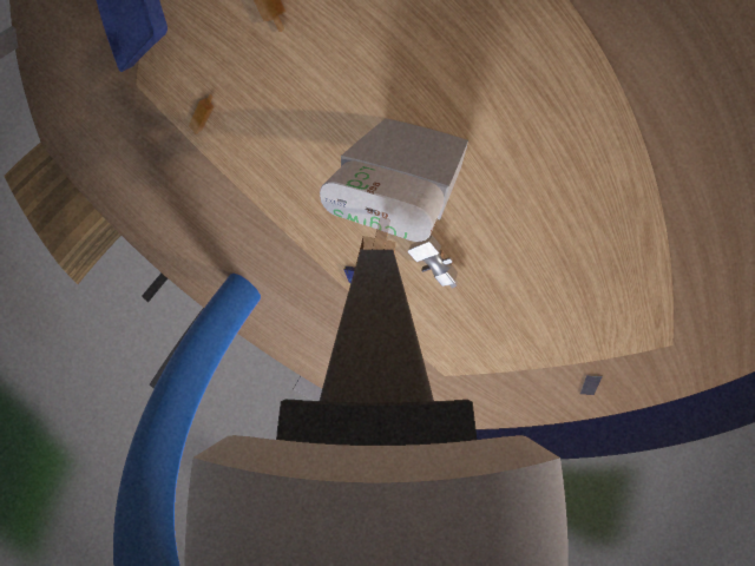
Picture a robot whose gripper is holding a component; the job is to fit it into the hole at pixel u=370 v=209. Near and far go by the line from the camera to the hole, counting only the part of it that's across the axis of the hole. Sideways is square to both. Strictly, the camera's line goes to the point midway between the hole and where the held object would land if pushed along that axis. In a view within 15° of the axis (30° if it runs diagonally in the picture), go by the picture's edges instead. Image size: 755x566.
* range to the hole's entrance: 13.6 cm
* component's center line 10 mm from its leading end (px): (380, 237)

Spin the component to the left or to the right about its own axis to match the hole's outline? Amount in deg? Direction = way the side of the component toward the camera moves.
Hard to tell from this view: somewhere between 26° left and 10° right. I'd look again from closer, or from another side.

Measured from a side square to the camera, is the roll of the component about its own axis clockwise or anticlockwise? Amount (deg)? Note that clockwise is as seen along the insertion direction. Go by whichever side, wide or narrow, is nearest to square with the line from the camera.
Unclear from this view: probably between 21° clockwise and 15° anticlockwise. A closer look or another angle would help.

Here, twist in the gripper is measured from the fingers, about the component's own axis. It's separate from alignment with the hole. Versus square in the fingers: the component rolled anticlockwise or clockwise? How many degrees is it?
Hard to tell from this view: probably between 14° clockwise and 22° anticlockwise. I'd look again from closer, or from another side.
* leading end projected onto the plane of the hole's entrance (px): (387, 215)

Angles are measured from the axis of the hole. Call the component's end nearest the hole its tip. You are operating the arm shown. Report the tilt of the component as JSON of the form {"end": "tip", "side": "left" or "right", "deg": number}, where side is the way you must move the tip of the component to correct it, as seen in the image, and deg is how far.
{"end": "tip", "side": "right", "deg": 17}

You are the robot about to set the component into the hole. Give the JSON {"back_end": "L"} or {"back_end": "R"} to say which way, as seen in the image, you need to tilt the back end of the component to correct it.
{"back_end": "L"}

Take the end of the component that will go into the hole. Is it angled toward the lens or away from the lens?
Toward the lens

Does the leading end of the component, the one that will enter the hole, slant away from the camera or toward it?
toward
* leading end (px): (385, 218)
